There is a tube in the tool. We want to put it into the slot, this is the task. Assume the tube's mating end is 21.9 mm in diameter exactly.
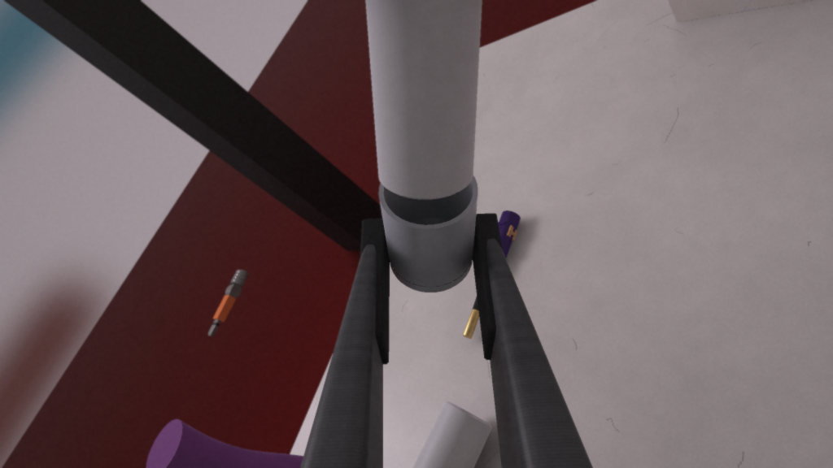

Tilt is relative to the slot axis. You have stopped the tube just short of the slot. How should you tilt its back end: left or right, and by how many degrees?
Left, 1.6°

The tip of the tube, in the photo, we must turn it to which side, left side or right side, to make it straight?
right

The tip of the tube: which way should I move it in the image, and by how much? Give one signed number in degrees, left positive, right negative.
-1.6°

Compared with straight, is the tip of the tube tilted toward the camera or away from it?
The tip is tilted 18.4° toward the camera.

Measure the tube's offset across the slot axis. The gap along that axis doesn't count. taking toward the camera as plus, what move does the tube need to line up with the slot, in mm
-7.5 mm

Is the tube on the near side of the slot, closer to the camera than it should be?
Yes

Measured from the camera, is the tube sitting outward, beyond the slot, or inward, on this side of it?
Inward
